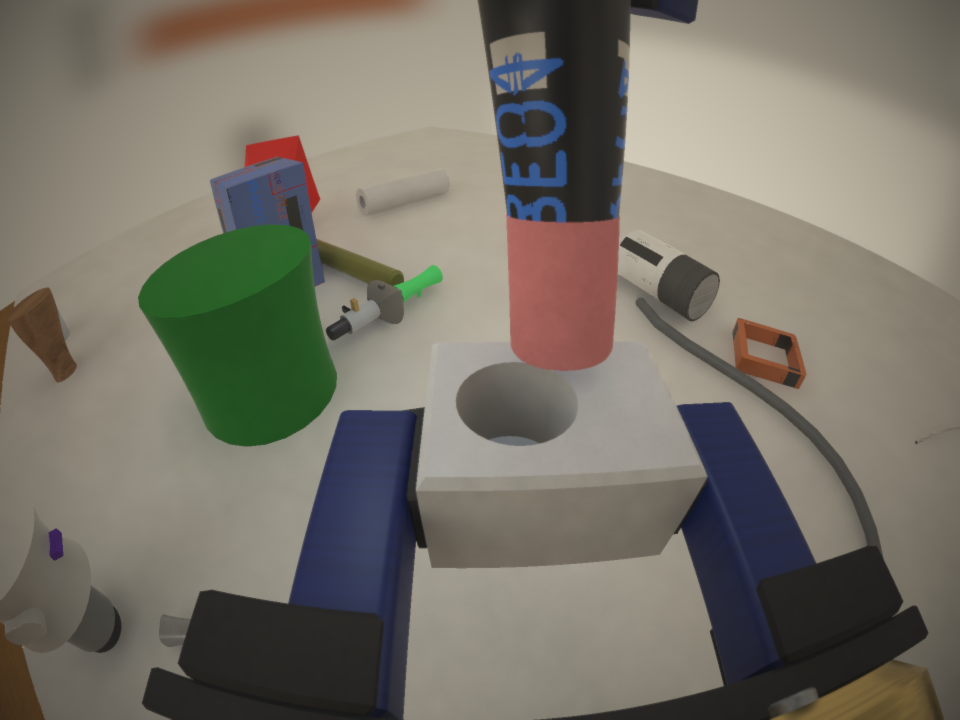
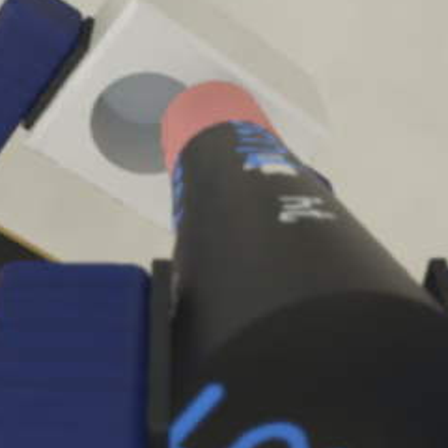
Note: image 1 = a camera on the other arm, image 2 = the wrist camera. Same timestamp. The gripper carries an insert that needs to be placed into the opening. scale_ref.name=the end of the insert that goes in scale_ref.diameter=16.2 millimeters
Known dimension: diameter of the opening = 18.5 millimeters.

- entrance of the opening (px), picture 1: [517, 399]
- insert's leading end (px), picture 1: [561, 347]
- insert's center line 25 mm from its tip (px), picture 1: [562, 186]
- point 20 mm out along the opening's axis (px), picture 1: [524, 280]
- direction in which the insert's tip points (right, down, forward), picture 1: [0.05, 0.89, 0.45]
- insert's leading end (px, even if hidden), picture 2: [213, 130]
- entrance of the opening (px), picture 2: [147, 125]
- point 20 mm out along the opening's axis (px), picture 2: [144, 192]
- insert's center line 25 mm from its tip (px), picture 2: [237, 190]
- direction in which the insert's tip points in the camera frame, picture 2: [-0.07, -0.34, 0.94]
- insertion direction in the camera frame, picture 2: [0.00, -0.51, 0.86]
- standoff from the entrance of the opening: 4.3 mm
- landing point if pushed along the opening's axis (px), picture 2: [212, 117]
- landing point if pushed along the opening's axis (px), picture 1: [558, 369]
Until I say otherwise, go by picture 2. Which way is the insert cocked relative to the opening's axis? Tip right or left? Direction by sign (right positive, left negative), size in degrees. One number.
-4
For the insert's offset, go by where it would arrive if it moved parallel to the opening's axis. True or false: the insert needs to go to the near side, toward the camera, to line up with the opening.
False
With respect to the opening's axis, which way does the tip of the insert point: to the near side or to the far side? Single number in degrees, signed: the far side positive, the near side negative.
10
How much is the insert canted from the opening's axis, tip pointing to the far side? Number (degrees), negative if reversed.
10
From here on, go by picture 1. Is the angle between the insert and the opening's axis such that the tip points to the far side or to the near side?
near side
